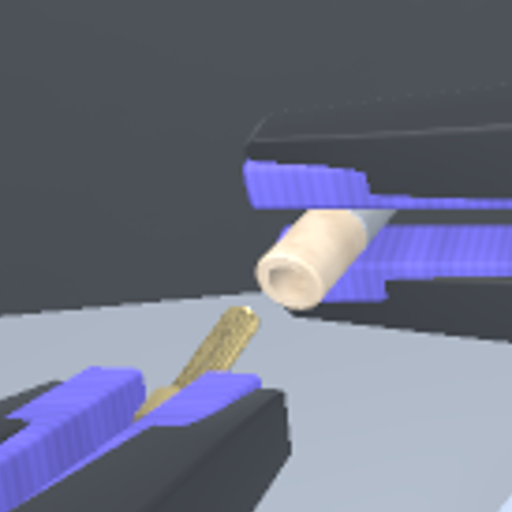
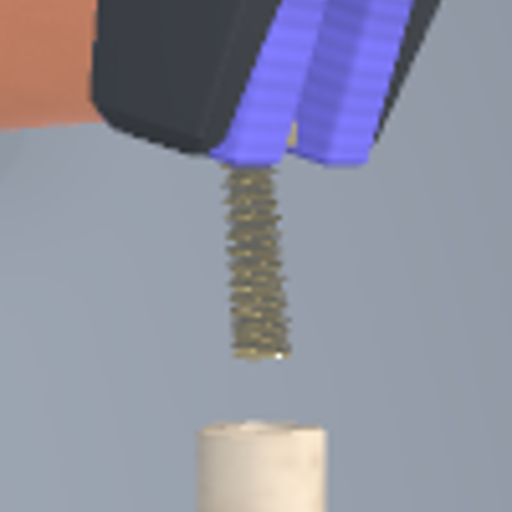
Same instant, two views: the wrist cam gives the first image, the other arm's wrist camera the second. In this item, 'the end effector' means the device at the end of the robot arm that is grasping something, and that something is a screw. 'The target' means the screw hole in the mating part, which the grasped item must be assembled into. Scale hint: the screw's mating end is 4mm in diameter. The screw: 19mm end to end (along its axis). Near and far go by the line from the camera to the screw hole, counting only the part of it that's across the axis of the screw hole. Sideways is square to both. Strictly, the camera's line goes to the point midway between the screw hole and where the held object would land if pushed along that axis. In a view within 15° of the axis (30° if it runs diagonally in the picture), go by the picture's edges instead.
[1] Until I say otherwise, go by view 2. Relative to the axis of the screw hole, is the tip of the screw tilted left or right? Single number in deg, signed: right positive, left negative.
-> 5

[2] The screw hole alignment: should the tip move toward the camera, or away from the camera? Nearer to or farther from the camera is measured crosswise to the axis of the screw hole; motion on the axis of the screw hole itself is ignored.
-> Toward

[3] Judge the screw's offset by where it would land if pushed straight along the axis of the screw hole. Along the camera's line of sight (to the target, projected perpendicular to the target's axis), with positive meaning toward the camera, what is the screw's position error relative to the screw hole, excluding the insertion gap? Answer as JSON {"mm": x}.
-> {"mm": -4}
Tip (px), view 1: (243, 318)
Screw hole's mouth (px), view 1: (288, 283)
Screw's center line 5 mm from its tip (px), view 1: (223, 345)
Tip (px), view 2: (262, 357)
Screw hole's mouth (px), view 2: (263, 426)
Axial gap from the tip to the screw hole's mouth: 5 mm
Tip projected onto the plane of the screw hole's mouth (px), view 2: (260, 421)
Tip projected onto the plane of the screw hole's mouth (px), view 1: (264, 295)
